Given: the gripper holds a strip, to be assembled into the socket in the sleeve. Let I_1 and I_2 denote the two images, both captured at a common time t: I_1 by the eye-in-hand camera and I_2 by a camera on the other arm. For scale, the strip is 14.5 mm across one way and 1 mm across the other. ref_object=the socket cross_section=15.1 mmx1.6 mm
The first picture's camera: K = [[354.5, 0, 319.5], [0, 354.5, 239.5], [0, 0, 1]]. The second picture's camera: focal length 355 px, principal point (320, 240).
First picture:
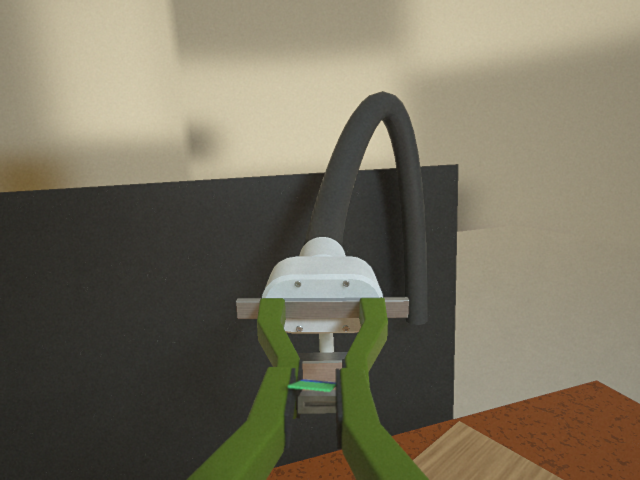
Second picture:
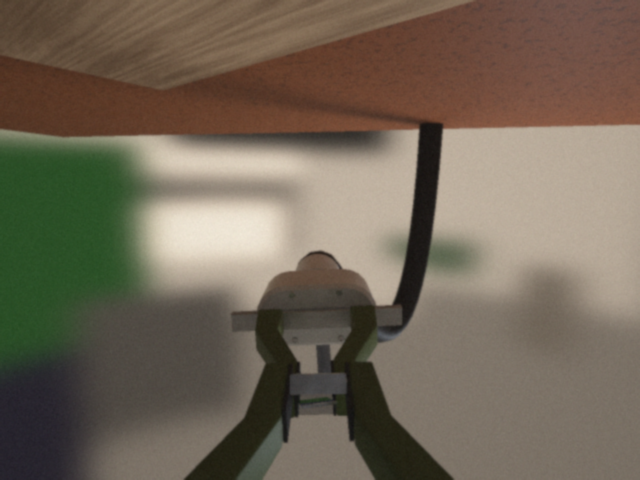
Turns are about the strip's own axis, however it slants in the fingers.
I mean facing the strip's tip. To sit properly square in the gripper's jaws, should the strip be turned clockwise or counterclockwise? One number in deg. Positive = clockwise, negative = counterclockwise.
+4
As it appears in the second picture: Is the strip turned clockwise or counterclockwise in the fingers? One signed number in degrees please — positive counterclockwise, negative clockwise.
+4
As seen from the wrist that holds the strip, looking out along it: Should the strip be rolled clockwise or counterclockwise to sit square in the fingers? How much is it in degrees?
counterclockwise, 4°
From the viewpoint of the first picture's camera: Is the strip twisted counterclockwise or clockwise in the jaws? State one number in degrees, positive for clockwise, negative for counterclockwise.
+4
